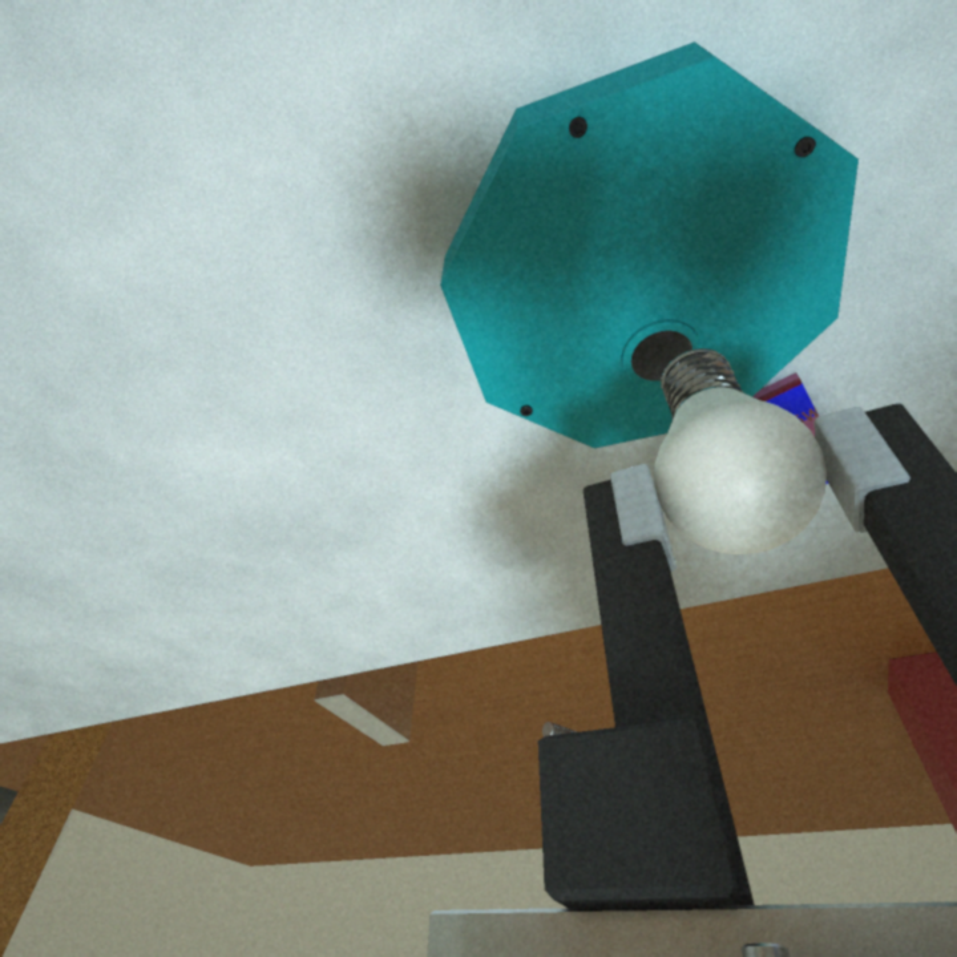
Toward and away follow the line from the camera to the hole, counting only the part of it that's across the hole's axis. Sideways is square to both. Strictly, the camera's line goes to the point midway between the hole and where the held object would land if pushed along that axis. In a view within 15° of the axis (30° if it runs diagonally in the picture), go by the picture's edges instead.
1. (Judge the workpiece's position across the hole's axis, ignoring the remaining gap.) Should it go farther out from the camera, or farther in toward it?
Farther out from the camera, 11.8 mm.

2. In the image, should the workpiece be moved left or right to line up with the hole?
Left
